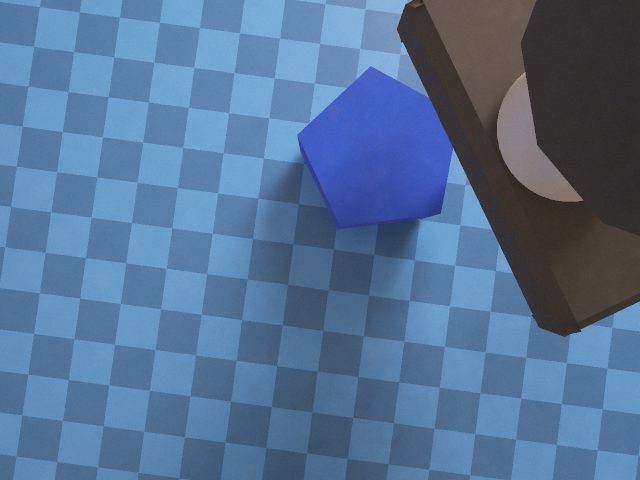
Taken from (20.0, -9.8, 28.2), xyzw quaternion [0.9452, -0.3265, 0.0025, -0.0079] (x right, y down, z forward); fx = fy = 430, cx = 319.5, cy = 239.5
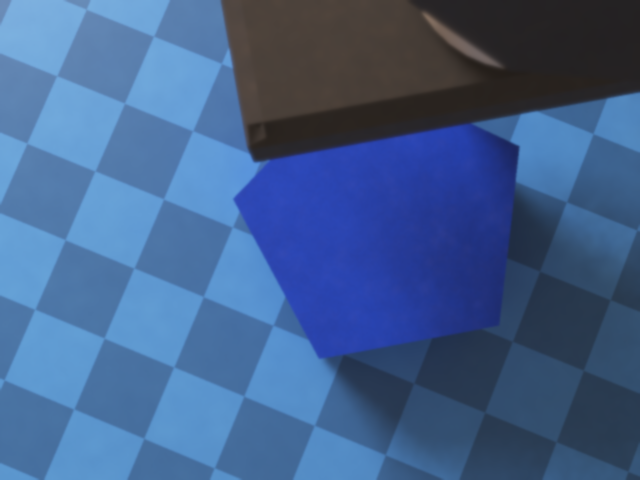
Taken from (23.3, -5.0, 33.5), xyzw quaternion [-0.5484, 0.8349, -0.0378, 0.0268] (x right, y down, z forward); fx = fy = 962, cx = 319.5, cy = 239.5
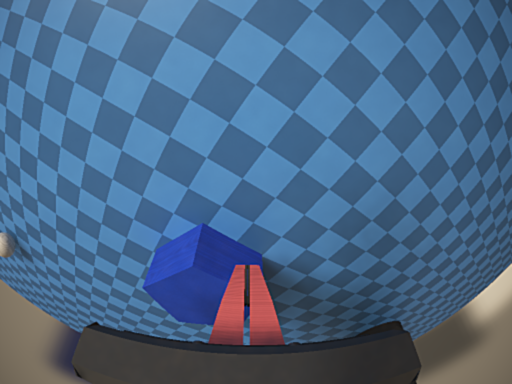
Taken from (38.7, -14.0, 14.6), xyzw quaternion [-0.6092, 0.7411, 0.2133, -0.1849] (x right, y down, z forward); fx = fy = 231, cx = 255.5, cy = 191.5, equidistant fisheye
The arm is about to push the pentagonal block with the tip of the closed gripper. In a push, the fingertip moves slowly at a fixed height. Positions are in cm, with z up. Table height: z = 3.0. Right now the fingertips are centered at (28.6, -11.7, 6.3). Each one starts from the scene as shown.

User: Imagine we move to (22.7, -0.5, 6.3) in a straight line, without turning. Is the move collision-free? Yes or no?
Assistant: No

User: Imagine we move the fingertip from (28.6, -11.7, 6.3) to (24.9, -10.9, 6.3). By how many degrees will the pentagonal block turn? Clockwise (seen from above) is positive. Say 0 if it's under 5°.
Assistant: 26

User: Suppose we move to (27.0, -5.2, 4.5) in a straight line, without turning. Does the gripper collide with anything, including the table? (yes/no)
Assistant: yes

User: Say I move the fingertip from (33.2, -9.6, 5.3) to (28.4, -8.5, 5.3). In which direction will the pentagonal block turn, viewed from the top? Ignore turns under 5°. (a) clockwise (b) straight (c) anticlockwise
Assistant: b

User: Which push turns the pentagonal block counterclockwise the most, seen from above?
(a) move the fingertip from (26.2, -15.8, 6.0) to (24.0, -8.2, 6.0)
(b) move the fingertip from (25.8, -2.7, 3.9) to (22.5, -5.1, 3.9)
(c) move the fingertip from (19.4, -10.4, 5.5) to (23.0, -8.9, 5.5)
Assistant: (b)

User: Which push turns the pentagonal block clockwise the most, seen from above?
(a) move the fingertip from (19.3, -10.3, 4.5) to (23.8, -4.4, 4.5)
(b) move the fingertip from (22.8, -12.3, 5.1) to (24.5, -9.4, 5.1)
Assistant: (a)

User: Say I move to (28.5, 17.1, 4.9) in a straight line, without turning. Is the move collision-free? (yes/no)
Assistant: no
